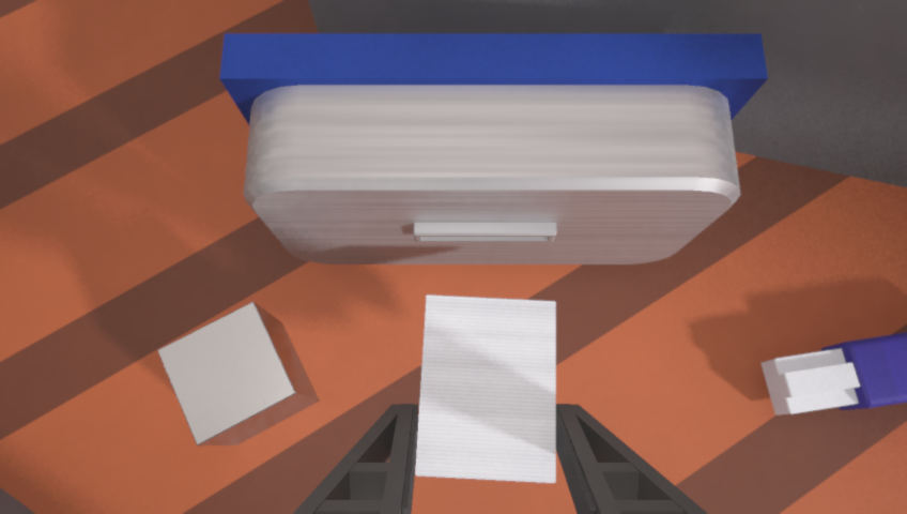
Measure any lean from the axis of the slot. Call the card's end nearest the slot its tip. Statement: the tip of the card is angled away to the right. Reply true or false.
true

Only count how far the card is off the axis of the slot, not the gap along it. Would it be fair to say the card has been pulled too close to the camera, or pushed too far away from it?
pushed

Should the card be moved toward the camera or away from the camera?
toward the camera

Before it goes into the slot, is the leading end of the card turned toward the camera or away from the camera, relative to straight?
away

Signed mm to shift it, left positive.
0.9 mm

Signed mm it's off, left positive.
-0.9 mm
